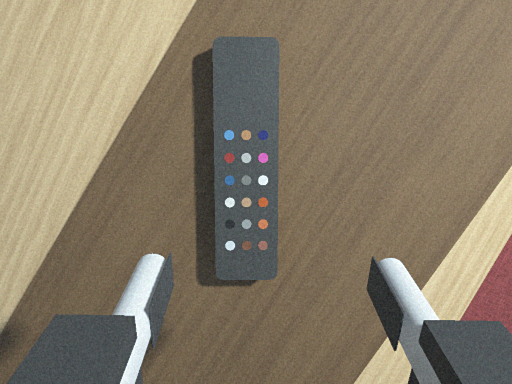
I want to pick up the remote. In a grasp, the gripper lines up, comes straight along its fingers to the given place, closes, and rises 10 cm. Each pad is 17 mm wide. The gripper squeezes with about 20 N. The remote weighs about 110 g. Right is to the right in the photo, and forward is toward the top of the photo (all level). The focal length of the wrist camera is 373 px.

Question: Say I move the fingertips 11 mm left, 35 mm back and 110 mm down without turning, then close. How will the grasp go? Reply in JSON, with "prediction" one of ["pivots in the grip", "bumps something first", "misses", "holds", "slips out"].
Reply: {"prediction": "misses"}
